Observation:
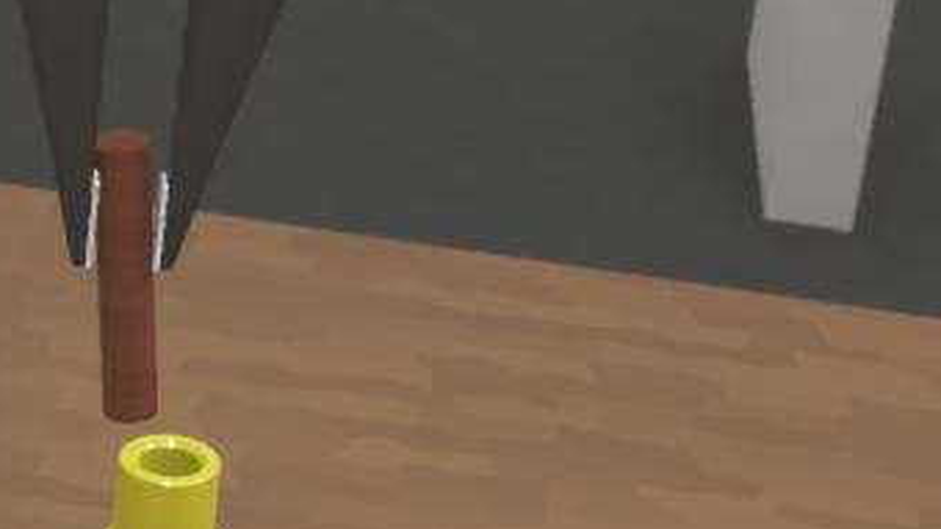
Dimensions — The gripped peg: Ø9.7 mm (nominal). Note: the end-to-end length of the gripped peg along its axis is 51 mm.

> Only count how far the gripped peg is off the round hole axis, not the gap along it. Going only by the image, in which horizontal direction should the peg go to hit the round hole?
Rightward
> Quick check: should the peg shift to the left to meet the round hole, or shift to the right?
It should shift to the right.
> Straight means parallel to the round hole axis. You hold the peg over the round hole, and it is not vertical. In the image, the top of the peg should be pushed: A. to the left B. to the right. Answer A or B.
B
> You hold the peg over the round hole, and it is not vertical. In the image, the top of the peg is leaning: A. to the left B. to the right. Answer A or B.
A
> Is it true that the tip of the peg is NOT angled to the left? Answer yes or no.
yes
